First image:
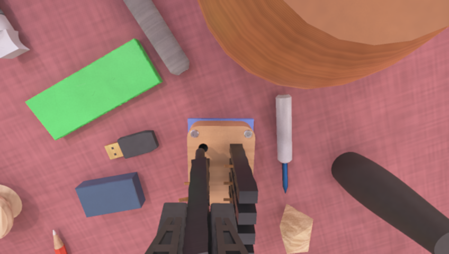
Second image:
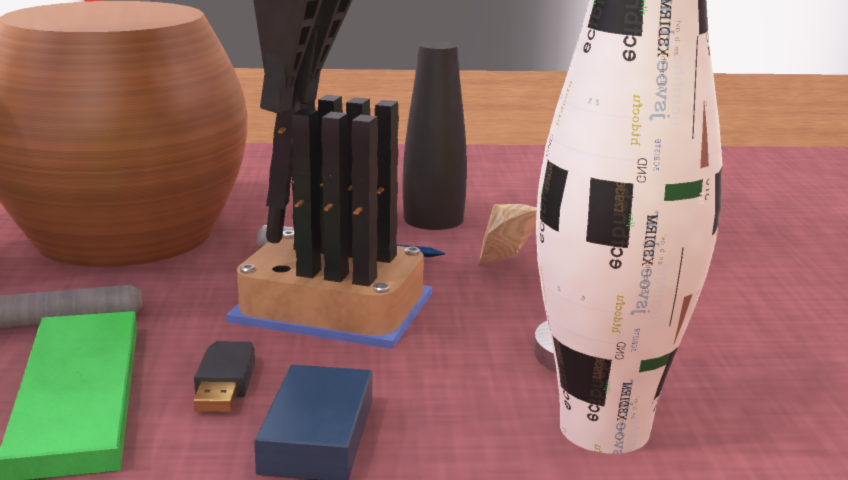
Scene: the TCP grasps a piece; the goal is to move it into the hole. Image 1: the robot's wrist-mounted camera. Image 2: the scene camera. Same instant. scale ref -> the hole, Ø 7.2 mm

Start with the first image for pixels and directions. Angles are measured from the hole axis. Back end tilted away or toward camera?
away
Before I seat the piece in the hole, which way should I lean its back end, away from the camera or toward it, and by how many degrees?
Toward the camera, by 6 degrees.
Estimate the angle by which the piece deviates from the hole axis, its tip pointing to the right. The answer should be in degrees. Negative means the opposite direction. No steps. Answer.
-4
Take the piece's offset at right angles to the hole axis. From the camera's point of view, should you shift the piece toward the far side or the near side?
The far side
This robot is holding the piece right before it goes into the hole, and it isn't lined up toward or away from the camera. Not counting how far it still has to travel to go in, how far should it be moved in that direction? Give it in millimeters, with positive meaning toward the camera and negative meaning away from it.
-2 mm
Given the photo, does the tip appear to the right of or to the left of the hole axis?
left
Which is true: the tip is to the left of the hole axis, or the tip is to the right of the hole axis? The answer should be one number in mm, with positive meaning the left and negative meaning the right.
2
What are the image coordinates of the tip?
(200, 151)
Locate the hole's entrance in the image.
(203, 148)
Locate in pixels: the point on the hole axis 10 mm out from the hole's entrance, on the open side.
(202, 153)
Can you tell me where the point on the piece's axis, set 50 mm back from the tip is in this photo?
(198, 202)
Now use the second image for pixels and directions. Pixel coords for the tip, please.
(273, 241)
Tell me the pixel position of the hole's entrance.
(281, 268)
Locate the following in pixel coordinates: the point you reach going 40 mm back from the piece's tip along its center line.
(284, 140)
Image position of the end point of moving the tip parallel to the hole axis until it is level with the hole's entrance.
(274, 269)
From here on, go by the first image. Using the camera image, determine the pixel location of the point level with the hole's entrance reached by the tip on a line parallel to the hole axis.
(201, 145)
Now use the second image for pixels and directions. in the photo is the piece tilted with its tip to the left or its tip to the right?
left
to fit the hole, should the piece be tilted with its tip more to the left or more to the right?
right
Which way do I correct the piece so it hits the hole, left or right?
right
